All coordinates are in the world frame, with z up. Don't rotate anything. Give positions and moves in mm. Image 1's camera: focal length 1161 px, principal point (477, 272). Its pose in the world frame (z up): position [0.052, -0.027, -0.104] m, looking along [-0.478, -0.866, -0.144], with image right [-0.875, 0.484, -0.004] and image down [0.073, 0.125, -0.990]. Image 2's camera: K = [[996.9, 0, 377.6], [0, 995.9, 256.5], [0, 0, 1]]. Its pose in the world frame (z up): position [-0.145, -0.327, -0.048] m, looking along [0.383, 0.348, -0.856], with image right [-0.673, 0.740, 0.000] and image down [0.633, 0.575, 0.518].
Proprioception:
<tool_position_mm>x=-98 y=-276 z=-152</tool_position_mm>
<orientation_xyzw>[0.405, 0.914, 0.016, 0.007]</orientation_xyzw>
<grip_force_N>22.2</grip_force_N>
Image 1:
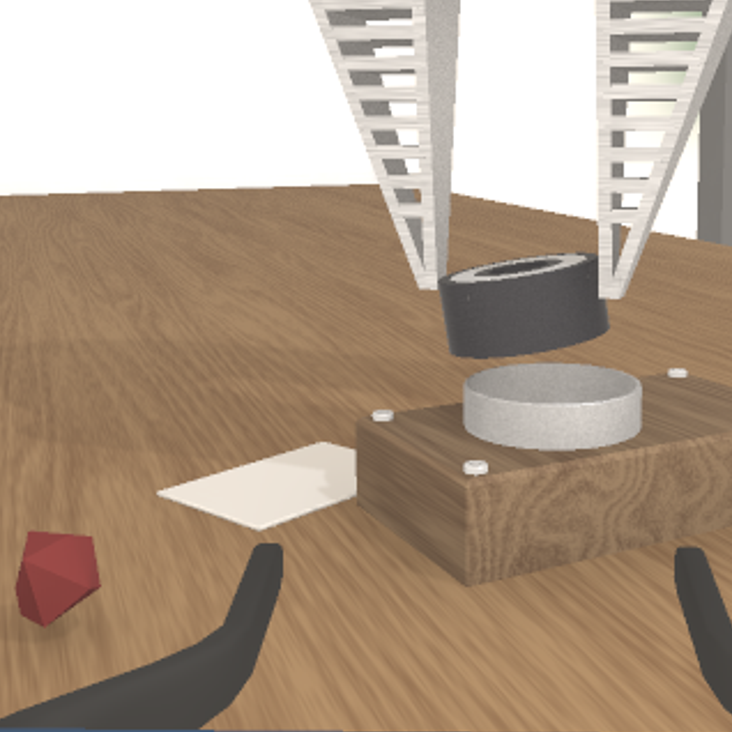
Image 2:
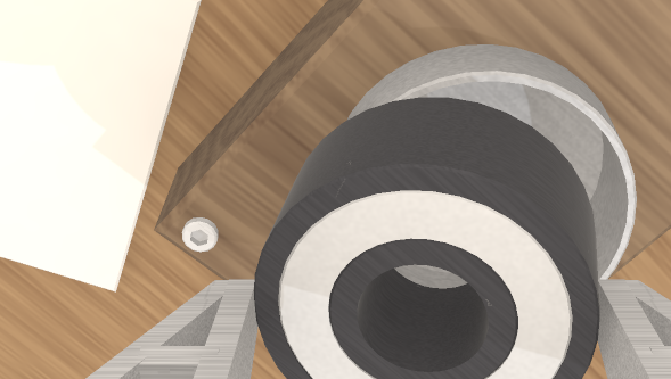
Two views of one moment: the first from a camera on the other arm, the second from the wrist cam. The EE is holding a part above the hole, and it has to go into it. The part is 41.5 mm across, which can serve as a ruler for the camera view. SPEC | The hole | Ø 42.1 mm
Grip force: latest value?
22.2 N
